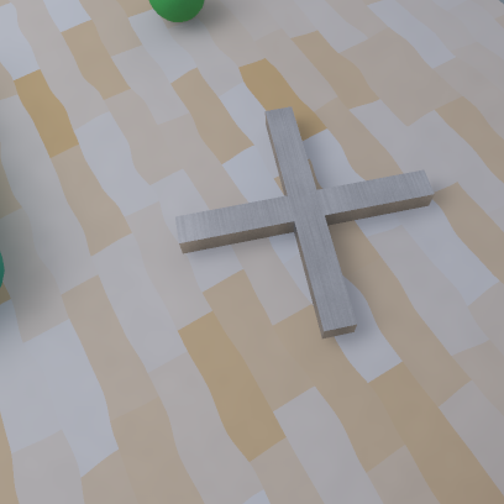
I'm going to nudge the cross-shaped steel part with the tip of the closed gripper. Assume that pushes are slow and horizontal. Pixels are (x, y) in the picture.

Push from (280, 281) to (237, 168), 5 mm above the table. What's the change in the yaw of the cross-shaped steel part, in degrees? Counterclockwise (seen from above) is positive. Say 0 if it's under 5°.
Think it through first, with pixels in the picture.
In the picture, it goes mostly up.
The center of mass is at (305, 211).
The push's line passes left of the center of mass.
Pushing up, left of the center of mass, turns it clockwise.
Answer: -34
